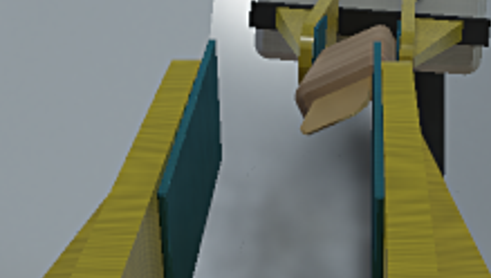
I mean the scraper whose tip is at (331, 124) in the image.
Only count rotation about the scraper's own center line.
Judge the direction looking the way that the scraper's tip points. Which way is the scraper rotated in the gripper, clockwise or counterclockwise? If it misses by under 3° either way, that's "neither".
Clockwise
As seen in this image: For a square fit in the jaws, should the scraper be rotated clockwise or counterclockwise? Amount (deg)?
Clockwise, 28°
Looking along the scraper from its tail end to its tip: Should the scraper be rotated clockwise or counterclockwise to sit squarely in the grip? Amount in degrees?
Counterclockwise, 28°
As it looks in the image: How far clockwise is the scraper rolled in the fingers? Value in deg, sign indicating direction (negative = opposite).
-28
